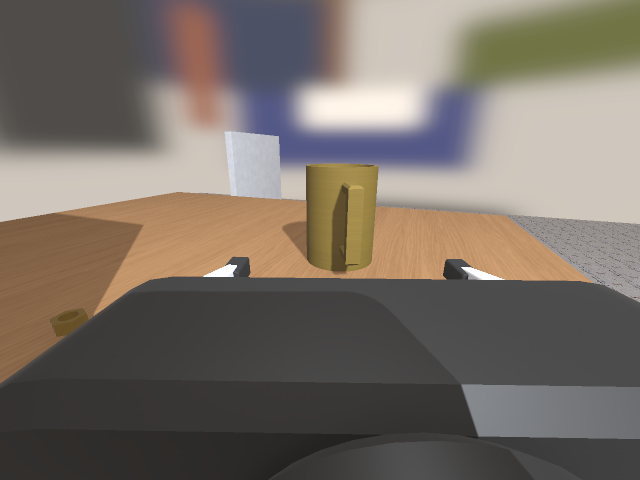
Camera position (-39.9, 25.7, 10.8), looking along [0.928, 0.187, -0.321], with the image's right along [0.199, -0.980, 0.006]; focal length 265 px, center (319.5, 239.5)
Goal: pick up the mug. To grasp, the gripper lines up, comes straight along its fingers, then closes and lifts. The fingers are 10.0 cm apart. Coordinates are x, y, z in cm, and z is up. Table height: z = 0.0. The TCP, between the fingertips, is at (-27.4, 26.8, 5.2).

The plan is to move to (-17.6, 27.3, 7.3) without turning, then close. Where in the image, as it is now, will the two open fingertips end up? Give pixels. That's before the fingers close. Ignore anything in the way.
(294, 195) and (413, 196)

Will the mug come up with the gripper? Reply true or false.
true

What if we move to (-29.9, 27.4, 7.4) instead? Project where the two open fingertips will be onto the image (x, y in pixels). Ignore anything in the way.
(203, 238) and (449, 241)

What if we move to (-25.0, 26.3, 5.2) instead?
(275, 249) and (443, 251)
